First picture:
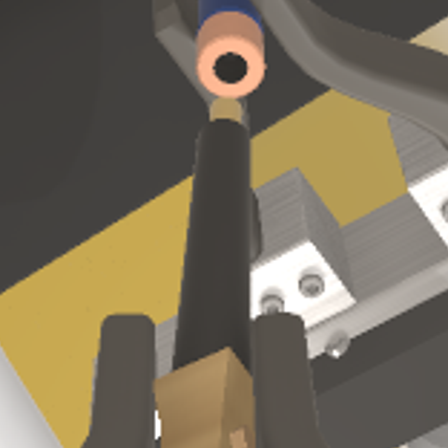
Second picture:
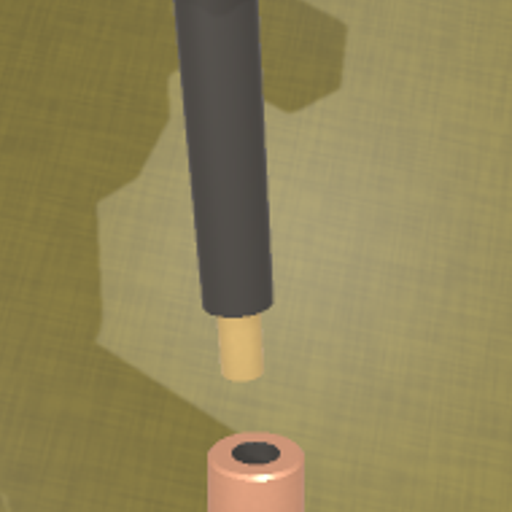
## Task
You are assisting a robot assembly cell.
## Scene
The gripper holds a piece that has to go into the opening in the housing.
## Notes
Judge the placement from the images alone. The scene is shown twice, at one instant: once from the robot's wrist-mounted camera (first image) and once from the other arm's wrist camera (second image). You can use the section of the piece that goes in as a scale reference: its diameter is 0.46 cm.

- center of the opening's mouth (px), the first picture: [230, 68]
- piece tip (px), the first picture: [226, 109]
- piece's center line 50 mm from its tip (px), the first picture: [211, 380]
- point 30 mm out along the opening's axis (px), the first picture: [232, 181]
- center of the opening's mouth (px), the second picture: [255, 452]
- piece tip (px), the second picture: [243, 371]
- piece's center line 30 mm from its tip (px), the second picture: [222, 92]
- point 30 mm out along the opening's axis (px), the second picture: [256, 180]
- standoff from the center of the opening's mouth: 9.5 mm
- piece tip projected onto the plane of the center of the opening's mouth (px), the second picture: [242, 456]
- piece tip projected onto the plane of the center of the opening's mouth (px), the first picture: [225, 76]
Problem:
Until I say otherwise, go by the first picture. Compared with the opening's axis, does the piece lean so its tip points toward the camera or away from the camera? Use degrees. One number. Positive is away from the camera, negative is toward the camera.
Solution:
-4
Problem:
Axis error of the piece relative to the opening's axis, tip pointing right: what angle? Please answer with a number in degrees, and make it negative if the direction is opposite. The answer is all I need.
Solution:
+2
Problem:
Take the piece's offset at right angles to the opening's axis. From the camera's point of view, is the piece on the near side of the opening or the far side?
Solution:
The far side.
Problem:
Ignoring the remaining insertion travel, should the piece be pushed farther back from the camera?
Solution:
No.
